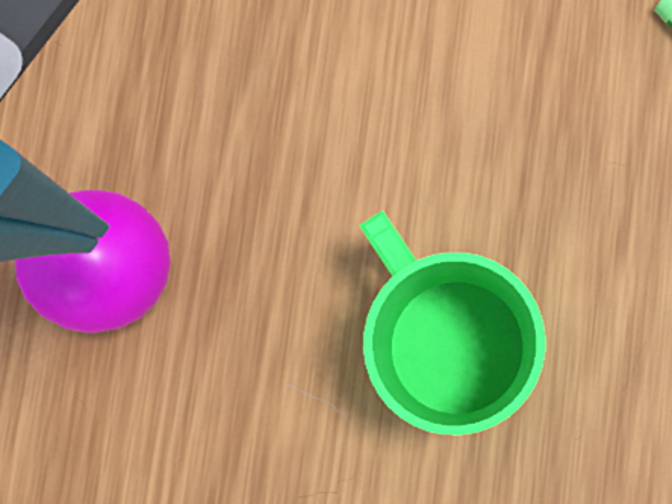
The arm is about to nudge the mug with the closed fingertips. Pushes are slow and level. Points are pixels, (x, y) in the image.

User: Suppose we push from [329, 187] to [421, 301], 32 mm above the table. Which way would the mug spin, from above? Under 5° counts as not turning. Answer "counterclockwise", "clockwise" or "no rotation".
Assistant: no rotation
